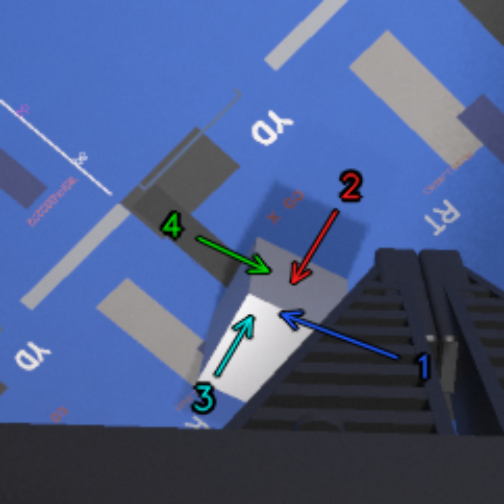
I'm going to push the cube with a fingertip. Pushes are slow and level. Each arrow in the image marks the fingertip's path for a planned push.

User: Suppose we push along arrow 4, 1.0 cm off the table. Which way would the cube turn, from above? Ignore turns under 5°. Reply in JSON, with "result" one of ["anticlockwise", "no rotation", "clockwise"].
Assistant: {"result": "clockwise"}
